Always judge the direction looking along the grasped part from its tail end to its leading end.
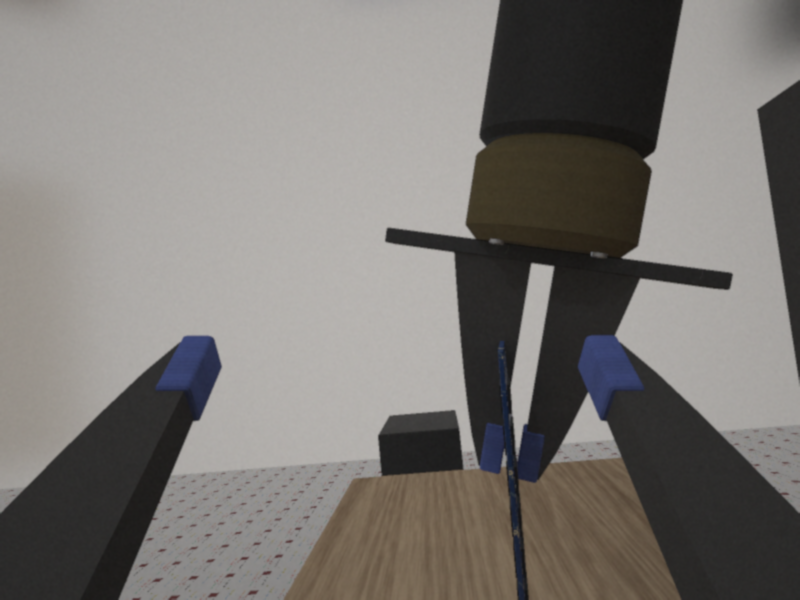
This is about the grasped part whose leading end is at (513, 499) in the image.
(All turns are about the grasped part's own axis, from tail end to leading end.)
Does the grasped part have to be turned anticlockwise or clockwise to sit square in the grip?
anticlockwise
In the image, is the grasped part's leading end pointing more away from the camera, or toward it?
toward
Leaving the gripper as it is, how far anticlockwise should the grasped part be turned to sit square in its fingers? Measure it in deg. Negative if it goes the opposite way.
14.0
